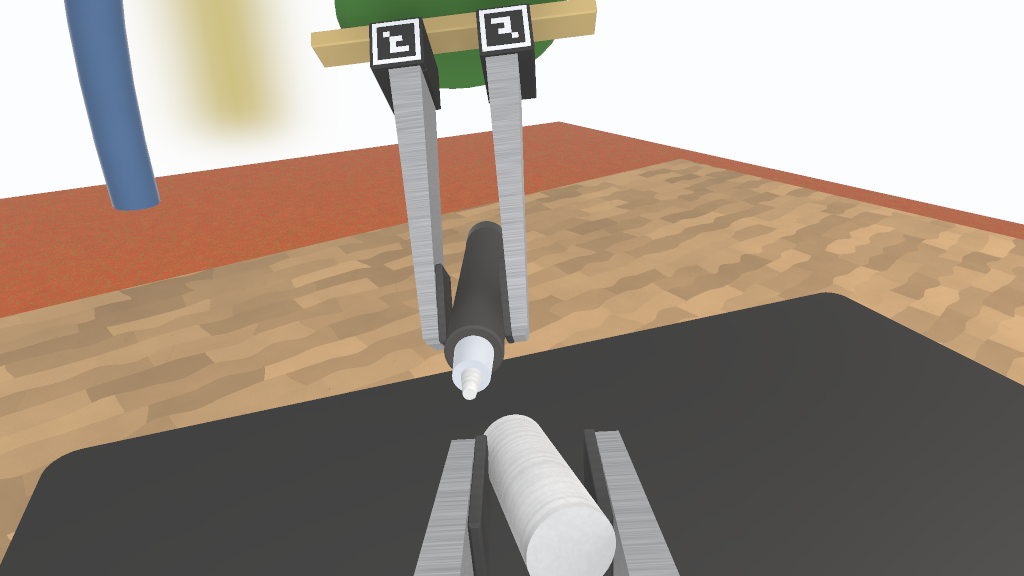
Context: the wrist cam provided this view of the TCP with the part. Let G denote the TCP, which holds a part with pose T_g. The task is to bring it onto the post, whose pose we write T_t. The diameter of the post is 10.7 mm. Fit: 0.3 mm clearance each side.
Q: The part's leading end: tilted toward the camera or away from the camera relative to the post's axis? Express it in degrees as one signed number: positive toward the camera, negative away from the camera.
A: -15
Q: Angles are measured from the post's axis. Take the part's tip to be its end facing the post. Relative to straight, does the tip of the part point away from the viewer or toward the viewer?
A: away
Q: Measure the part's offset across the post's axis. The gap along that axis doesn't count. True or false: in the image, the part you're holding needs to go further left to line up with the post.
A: True
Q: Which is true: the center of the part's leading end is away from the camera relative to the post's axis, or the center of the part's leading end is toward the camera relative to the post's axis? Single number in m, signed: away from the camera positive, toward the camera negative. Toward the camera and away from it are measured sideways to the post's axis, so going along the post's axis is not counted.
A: +0.0017
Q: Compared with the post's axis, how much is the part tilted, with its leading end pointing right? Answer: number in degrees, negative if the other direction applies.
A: -13
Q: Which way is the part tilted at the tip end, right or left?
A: Left
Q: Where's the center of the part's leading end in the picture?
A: (512, 445)
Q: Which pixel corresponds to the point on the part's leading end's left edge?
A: (479, 447)
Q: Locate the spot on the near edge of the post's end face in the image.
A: (469, 388)
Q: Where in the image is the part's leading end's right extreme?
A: (544, 444)
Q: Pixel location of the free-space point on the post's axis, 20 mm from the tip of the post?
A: (462, 451)
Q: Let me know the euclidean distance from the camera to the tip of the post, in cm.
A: 13.4 cm
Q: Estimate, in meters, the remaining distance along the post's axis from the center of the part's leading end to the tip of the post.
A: 0.0157 m
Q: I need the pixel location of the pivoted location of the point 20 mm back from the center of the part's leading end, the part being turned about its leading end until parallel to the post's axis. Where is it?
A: (512, 520)
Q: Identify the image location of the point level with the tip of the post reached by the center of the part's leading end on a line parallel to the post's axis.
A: (512, 402)
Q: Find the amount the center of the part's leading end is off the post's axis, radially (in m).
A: 0.0103
